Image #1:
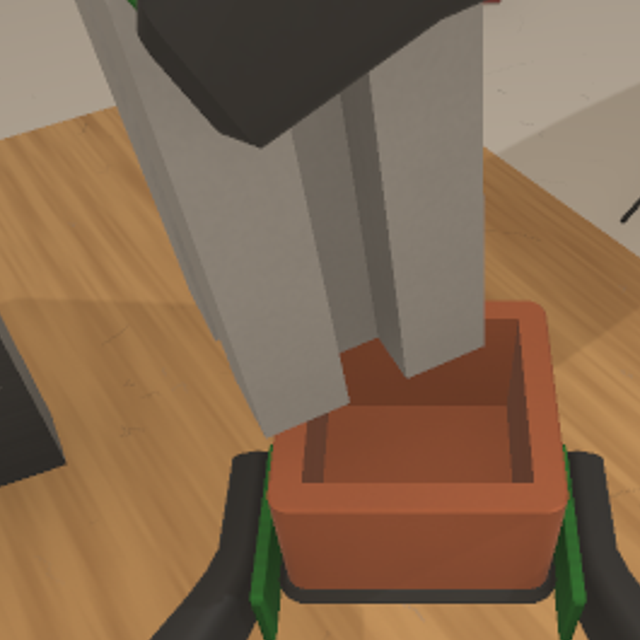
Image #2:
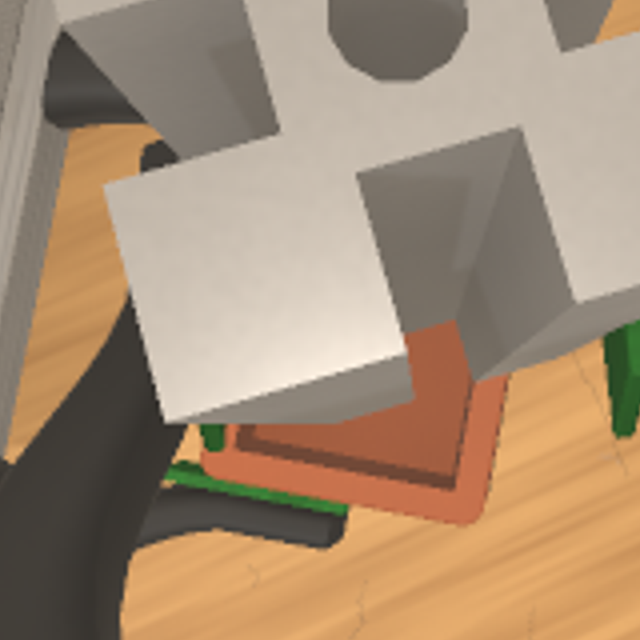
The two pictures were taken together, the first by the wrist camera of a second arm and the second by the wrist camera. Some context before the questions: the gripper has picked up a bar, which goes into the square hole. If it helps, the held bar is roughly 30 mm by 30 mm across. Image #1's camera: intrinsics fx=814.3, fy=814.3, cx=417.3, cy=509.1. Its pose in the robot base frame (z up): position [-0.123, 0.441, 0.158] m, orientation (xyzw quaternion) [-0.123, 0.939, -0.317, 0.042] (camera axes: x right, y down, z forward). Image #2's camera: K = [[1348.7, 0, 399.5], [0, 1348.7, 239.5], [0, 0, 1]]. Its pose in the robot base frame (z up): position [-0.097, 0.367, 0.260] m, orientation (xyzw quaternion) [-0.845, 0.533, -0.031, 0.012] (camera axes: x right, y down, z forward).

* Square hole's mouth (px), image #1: [417, 395]
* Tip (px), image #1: [330, 317]
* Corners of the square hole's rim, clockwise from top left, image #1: [317, 318], [518, 318], [534, 483], [301, 483]
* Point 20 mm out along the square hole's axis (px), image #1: [417, 283]
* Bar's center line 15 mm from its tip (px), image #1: [310, 222]
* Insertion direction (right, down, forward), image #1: [0.00, 0.55, 0.83]
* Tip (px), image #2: [411, 278]
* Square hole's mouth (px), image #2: [364, 359]
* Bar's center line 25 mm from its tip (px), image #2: [410, 254]
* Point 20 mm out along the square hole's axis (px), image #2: [355, 363]
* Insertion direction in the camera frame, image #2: [0.03, 0.07, 1.00]
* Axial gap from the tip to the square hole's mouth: 0.010 m
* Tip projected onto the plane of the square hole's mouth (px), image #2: [412, 281]
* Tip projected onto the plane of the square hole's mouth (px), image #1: [337, 371]

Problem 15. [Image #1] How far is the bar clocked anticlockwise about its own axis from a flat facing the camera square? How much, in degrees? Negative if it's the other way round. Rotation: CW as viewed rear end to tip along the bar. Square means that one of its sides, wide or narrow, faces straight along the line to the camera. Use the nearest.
15

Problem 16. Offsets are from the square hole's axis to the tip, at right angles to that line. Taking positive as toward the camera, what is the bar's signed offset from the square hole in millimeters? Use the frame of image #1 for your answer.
-5 mm

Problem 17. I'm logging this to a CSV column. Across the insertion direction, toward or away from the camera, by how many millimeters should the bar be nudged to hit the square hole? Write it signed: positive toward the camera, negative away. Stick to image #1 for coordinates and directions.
5

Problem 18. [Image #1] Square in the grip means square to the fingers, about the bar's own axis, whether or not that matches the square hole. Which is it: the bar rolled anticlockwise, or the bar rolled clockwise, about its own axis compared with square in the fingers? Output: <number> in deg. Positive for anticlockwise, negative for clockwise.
14

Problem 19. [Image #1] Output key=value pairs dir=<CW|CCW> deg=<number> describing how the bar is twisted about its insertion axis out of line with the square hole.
dir=CCW deg=27

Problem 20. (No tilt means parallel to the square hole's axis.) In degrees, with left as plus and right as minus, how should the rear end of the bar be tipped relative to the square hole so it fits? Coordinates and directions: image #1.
-4°

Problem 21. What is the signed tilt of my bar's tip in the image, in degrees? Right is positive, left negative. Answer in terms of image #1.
4°

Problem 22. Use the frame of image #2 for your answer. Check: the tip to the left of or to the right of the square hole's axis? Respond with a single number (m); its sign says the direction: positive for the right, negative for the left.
0.007
